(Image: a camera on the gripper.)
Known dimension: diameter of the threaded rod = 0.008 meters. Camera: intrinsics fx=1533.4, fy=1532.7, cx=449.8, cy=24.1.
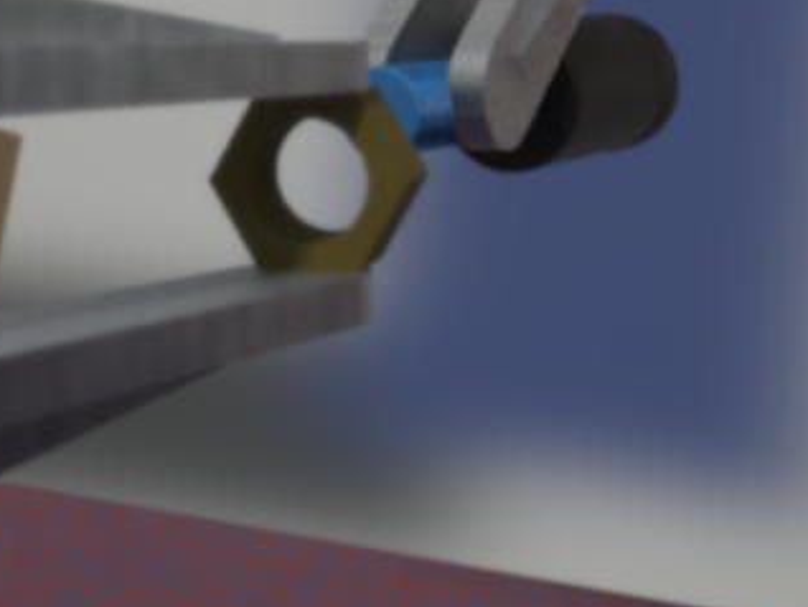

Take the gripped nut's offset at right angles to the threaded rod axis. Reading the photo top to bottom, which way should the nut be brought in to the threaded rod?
Toward the top

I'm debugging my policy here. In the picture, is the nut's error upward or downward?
Downward

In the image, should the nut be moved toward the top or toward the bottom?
Top

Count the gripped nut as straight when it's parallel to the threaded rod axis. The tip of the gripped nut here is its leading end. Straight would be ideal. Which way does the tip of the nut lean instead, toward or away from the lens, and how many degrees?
Away from the lens, 14°

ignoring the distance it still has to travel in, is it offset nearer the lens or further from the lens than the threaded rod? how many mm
nearer the lens, 3 mm
